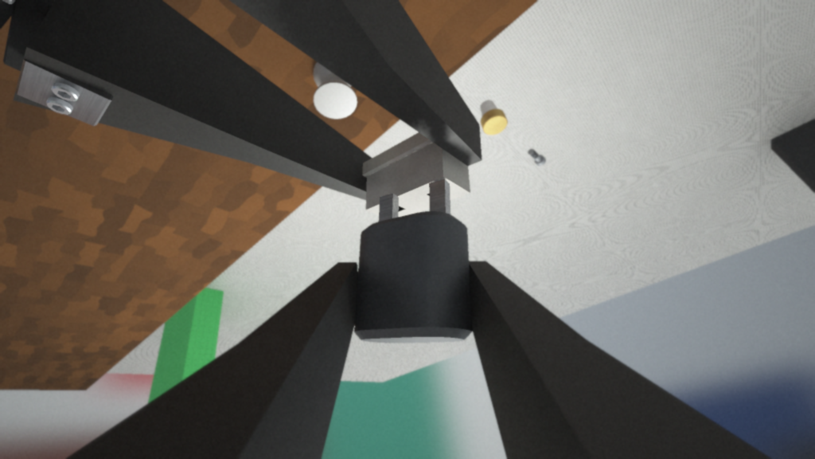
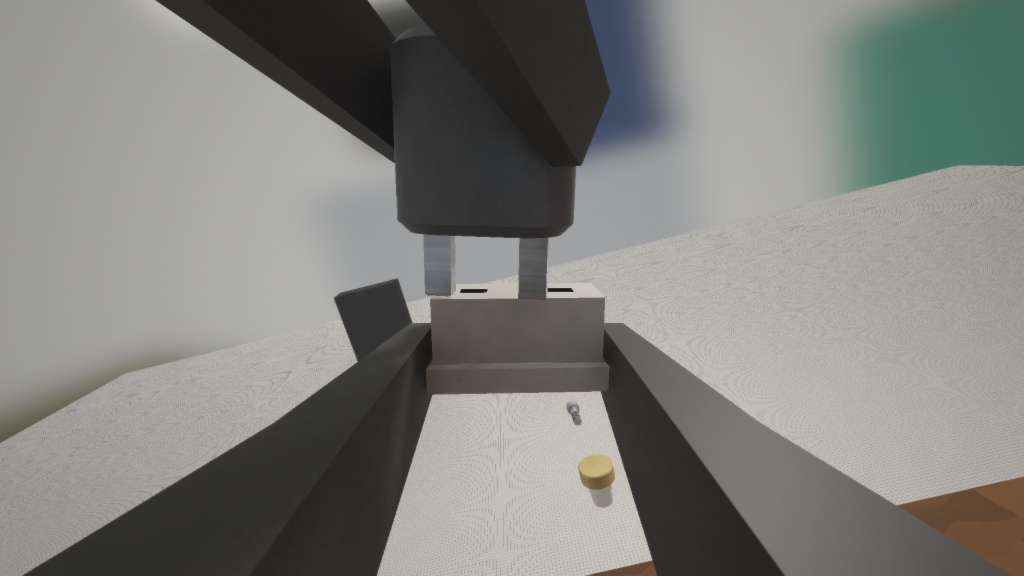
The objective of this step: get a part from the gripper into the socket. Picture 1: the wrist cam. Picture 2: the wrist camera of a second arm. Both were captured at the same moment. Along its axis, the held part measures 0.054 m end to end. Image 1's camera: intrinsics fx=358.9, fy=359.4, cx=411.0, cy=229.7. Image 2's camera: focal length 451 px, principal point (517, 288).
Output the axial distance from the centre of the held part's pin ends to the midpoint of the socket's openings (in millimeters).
0.8

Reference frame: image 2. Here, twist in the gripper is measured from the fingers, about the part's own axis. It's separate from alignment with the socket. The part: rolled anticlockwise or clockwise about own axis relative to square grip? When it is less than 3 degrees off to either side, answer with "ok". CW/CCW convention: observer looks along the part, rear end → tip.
Anticlockwise

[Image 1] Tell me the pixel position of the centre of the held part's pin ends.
(413, 189)

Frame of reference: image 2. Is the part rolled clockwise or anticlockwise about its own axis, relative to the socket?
Clockwise

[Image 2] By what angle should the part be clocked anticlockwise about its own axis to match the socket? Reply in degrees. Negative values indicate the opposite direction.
10

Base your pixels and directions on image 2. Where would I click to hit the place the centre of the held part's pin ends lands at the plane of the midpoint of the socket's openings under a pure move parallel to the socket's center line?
(486, 299)

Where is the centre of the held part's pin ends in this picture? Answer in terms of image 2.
(486, 296)

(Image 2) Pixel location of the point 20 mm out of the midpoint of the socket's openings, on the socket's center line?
(516, 211)

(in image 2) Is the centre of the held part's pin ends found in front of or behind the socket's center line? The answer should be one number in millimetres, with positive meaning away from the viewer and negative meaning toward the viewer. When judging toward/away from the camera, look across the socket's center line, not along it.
-10.0

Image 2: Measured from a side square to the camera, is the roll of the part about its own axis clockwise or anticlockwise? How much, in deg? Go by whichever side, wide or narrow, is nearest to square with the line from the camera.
12 degrees clockwise

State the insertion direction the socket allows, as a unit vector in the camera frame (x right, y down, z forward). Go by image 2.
[0.00, 0.98, 0.22]

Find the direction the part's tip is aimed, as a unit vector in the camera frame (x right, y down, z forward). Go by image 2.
[-0.02, 0.97, 0.23]

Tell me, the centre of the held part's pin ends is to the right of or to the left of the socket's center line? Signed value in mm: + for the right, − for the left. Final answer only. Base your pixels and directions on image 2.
-7.5

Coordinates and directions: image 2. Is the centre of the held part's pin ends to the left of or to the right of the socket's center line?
Left

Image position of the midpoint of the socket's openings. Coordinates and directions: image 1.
(415, 202)

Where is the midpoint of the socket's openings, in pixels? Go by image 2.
(516, 290)

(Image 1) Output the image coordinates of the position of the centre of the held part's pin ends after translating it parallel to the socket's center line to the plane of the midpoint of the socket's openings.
(413, 187)

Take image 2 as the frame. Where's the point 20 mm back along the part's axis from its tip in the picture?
(486, 210)

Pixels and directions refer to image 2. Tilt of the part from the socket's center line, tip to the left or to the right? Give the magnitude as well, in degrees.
1 degree left

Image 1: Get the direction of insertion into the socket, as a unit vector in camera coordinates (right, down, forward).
[-0.01, -0.93, 0.36]

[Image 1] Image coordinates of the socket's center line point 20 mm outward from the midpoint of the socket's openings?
(416, 248)
